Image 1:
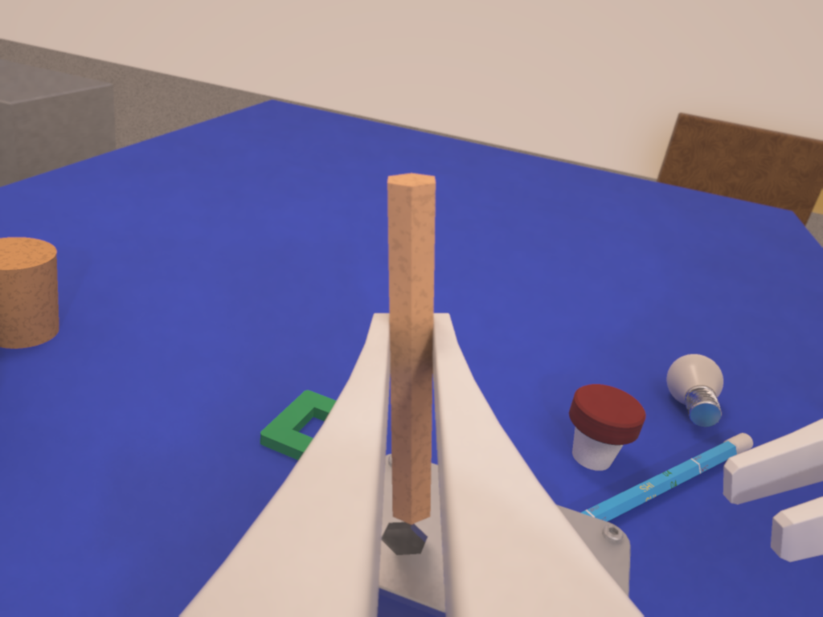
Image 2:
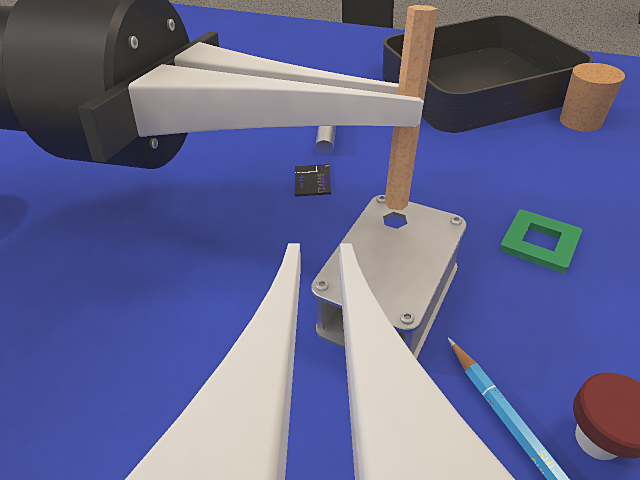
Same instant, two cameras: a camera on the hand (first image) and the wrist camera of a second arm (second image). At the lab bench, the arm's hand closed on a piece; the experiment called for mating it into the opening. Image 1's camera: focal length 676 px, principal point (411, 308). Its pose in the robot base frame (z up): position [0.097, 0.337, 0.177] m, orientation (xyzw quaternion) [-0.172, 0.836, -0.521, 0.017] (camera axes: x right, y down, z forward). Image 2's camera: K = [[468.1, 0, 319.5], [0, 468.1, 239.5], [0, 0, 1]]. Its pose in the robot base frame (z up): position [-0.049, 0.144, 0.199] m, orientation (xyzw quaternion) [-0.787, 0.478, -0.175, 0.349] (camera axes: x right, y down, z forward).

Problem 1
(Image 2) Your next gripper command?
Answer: Swing the piece's back end 3 degrees left and 9 degrees to the near side, pivoting on its tip. Twist it 18 degrees clockwise, as seen from its back end. Then push it straight in.

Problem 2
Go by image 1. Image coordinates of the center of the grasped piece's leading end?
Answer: (411, 509)

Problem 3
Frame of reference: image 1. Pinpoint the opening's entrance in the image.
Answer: (404, 537)

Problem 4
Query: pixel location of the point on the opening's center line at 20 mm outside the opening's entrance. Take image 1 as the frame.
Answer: (415, 481)

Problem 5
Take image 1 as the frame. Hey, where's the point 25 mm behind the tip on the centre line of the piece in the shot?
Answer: (411, 429)

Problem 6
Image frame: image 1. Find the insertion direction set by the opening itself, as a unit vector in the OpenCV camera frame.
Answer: [-0.15, 0.88, 0.46]

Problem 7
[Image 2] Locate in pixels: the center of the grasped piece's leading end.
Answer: (396, 204)

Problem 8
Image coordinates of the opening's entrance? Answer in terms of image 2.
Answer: (395, 220)

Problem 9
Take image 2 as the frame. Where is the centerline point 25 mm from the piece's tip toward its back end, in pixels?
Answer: (402, 158)

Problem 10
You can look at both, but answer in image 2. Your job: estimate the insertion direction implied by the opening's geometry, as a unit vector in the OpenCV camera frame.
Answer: [0.06, 0.72, 0.70]

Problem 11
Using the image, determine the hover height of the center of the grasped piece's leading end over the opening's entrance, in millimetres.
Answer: 10.5

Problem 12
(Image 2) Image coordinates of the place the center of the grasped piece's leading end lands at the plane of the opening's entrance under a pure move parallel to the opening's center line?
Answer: (394, 220)

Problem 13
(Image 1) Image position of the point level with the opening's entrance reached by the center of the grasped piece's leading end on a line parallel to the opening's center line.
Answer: (405, 538)

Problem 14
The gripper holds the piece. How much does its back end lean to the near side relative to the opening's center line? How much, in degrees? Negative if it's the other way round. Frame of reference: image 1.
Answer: -2
